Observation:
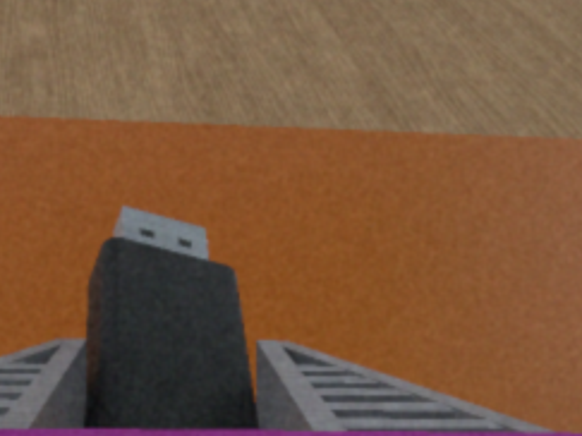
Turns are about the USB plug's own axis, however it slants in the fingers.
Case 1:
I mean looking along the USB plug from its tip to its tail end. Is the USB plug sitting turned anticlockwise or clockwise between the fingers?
anticlockwise
